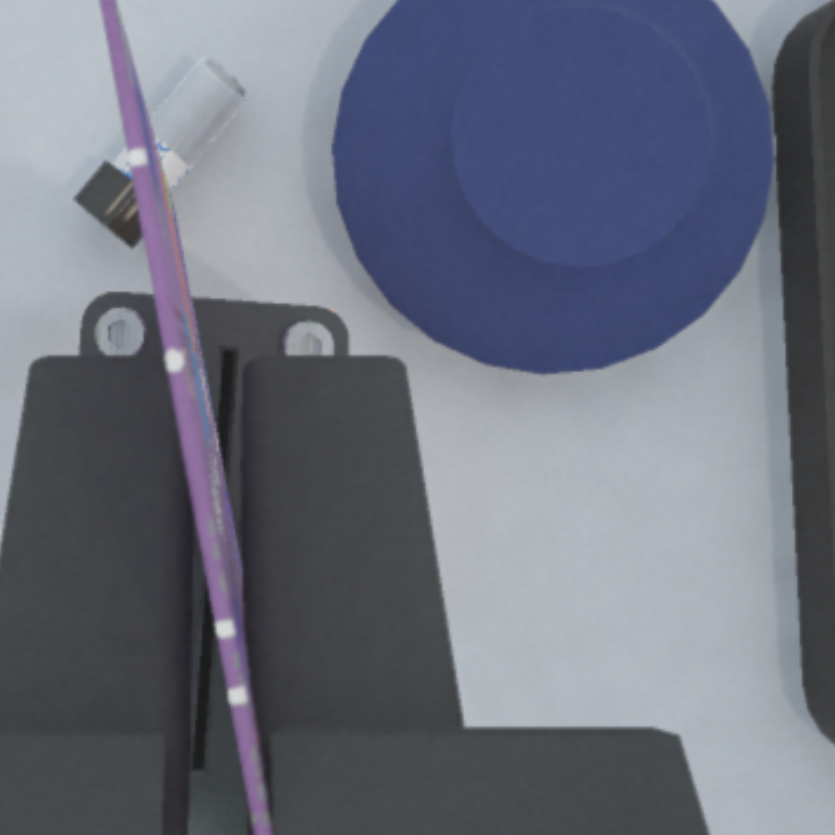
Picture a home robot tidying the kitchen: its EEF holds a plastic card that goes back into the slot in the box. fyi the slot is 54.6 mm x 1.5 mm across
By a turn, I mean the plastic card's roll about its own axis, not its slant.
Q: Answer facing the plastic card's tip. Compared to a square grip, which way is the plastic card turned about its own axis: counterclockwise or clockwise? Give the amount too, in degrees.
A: Clockwise, 11°

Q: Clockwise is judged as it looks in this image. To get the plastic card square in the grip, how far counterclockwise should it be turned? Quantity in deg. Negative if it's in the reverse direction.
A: -11
